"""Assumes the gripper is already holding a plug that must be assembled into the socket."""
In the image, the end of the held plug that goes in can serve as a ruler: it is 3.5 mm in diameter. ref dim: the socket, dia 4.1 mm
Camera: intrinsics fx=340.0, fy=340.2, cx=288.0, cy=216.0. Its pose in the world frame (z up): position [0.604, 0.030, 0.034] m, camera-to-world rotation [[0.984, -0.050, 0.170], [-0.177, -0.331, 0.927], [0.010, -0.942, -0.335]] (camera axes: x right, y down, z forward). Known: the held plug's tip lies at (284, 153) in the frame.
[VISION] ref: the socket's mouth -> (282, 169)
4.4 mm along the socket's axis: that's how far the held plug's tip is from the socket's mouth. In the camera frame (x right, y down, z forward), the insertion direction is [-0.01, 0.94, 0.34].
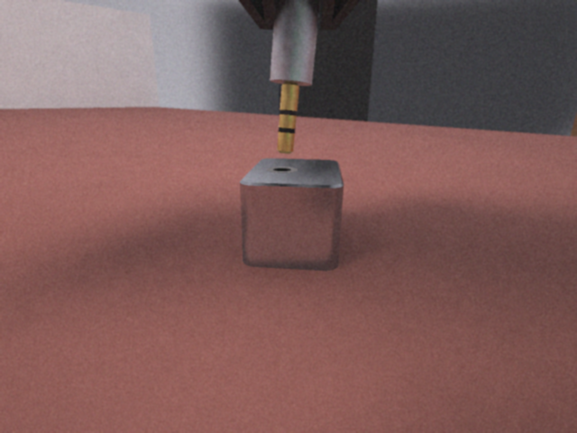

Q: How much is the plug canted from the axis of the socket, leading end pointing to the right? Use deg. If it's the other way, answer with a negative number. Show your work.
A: Leading end at (284, 153)
20 mm back along its center line: (293, 50)
If it were straight, that would be at (285, 48)
The difference has a component of 8.3 px to the right
At about 5.15 px/mm, that's 8.3 / 5.15 = 1.6 mm
Its top leans asin(1.6 / 20) = 5° that way, so its leading end points to the left
=> -5

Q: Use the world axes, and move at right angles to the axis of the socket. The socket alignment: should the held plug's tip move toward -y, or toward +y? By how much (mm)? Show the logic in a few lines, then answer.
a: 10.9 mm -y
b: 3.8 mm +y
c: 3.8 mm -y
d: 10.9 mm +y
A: Move to the right ≈ -0.6 mm, along [0.99, -0.16, 0.00]
Move away from the viewer ≈ 3.7 mm, along [0.16, 0.99, 0.00]
y: -0.6 × -0.16 + 3.7 × 0.99 = 3.8 mm
=> b

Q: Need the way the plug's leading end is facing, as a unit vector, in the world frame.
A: [-0.09, -0.06, -0.99]

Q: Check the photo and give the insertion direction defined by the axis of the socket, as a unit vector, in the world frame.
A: [0.00, 0.00, -1.00]

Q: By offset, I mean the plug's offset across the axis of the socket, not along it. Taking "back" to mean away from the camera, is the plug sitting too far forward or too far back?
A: too far forward

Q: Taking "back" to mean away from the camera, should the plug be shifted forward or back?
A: back

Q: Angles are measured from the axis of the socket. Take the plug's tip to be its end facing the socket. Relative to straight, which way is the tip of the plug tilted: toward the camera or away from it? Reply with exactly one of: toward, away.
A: toward

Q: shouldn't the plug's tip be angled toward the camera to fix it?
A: no

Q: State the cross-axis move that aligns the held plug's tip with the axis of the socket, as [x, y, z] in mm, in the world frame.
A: [0.0, 3.7, 0.0]
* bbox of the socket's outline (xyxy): [273, 168, 291, 171]
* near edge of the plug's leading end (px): (284, 153)
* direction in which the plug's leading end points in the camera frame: [-0.09, 0.96, 0.27]
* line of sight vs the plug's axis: 85°
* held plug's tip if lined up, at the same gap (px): (282, 150)
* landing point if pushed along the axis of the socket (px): (284, 173)
